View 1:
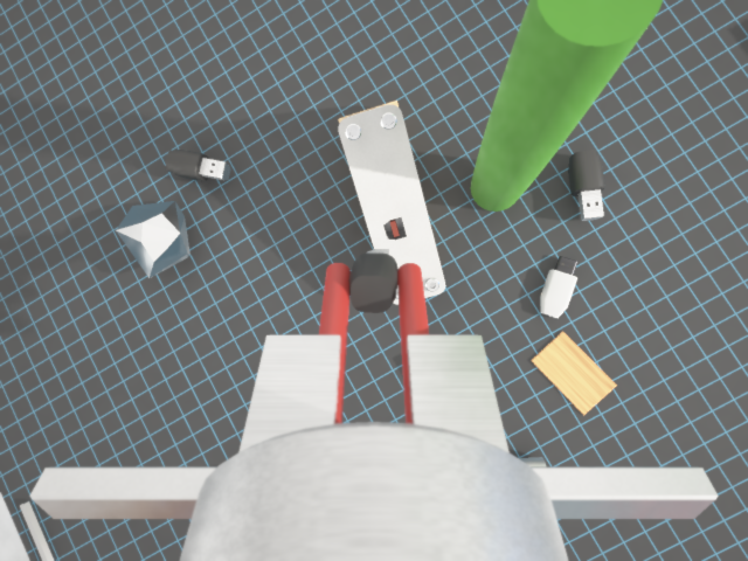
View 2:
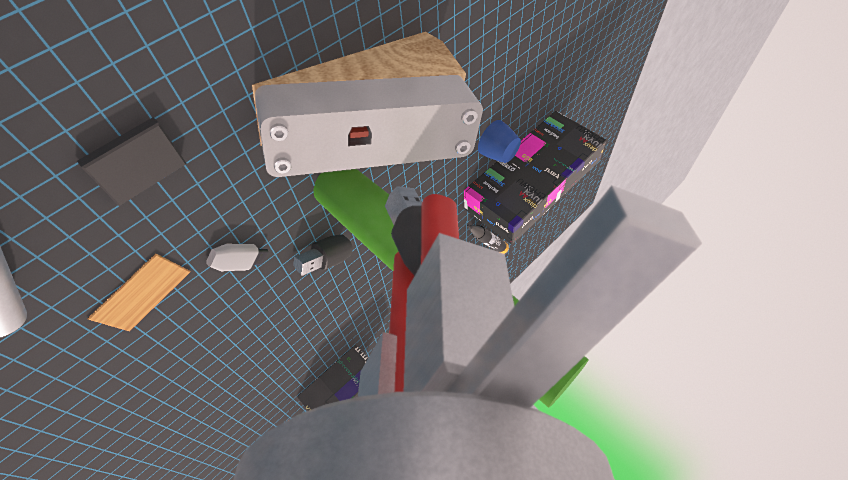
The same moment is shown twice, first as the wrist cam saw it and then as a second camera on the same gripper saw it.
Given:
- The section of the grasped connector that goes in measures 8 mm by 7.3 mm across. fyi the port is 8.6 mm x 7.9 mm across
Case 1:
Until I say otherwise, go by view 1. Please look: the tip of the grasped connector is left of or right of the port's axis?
left

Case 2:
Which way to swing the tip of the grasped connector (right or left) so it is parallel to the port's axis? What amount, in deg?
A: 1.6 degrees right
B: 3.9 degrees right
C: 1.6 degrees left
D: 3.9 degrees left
D

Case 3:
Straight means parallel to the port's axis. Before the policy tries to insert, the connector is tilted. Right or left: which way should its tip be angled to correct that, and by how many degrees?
Left, 3.9 degrees

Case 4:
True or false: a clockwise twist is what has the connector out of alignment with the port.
True

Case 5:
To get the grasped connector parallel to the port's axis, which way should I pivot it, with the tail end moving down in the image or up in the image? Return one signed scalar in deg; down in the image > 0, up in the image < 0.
0.5

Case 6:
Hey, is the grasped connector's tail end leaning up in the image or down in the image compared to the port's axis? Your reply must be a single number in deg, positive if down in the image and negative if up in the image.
-0.5
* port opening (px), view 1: [394, 229]
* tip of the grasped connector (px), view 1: [378, 260]
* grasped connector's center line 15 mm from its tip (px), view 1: [374, 276]
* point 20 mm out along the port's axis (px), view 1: [397, 243]
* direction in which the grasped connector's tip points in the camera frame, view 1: [0.07, -0.35, 0.93]
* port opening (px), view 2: [359, 136]
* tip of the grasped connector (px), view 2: [400, 196]
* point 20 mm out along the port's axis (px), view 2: [374, 171]
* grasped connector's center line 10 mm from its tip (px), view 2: [412, 218]
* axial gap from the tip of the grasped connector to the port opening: 40.4 mm
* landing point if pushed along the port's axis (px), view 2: [367, 119]
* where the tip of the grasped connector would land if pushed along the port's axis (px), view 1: [377, 228]
